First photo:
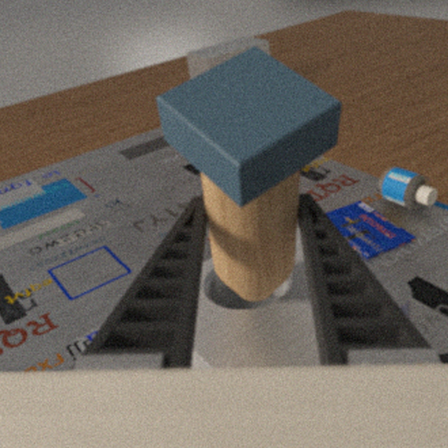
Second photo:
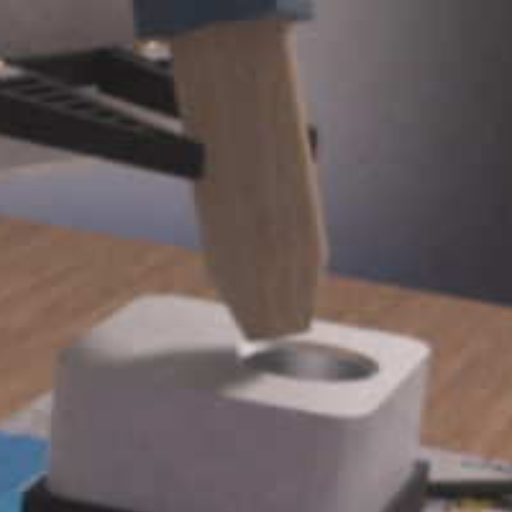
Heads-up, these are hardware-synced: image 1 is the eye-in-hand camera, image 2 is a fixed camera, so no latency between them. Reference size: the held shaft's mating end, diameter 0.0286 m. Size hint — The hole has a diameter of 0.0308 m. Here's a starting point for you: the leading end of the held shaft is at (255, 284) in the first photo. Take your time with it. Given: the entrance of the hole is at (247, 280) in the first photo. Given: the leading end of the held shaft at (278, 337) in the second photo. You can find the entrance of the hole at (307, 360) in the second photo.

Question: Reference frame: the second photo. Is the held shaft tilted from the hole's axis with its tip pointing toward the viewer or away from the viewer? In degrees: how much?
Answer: Toward, 14°
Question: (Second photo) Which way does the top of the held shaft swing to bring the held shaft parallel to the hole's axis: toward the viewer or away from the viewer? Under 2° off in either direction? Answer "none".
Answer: Toward
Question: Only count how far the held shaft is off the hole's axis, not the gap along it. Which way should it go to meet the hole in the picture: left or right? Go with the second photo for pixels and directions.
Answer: Right
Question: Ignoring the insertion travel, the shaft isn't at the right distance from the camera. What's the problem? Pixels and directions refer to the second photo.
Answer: It's too far from the camera.
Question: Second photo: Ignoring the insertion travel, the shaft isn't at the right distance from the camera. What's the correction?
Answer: Bring it closer to the camera.
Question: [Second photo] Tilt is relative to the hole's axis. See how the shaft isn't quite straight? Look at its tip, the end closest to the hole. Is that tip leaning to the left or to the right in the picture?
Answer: Right
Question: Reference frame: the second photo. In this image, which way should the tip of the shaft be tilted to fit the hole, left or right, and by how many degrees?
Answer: Left, 16 degrees
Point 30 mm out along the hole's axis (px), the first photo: (238, 213)
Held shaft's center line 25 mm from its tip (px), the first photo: (253, 244)
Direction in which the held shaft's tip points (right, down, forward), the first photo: [0.04, 0.64, 0.77]
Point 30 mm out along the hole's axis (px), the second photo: (322, 234)
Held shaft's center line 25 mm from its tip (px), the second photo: (261, 231)
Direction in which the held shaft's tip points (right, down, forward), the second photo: [0.17, 0.98, 0.14]
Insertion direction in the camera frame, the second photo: [-0.11, 0.92, 0.38]
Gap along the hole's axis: 4 mm
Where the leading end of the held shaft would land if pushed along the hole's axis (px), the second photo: (277, 352)
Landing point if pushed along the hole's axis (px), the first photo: (256, 291)
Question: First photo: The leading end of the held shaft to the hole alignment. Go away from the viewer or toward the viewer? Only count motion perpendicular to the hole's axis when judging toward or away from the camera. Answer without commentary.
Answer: Away
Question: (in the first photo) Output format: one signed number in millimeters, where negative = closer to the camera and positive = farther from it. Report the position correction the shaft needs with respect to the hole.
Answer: 8
